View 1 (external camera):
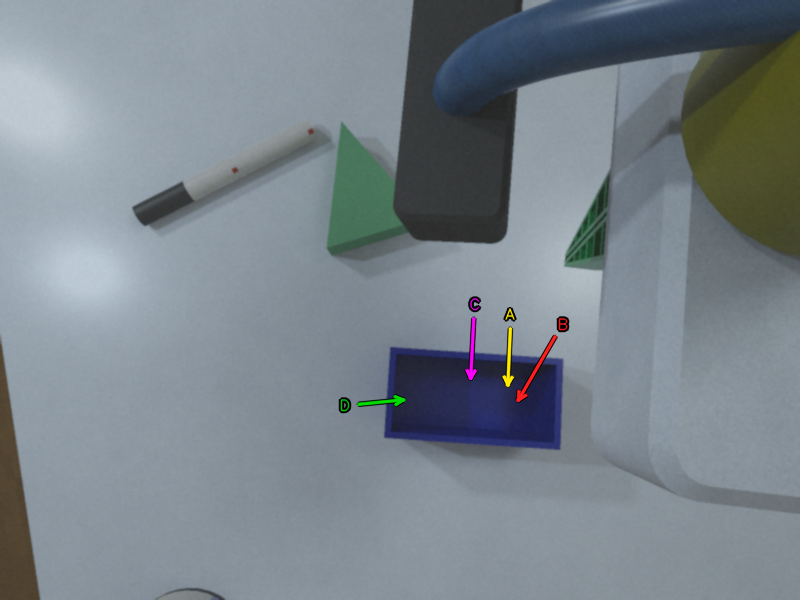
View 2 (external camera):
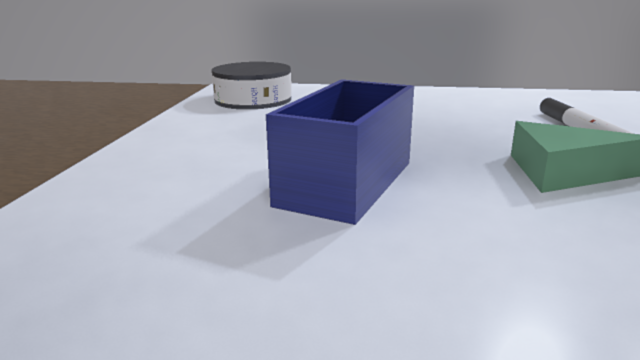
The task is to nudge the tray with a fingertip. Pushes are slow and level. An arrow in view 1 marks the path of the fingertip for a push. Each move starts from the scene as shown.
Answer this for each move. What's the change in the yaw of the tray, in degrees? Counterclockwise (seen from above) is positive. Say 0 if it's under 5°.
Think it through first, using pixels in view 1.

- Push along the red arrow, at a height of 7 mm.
Center of mass: (467, 395)
Path: (555, 336) to (518, 400)
Looking along the push, its line passes 34 mm left of the center of mass.
Pushing on the left turns it clockwise.
Answer: -31

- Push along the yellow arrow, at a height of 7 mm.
Center of mass: (467, 395)
Path: (510, 328) to (507, 384)
Looking along the push, its line passes 30 mm left of the center of mass.
Pushing on the left turns it clockwise.
Answer: -24
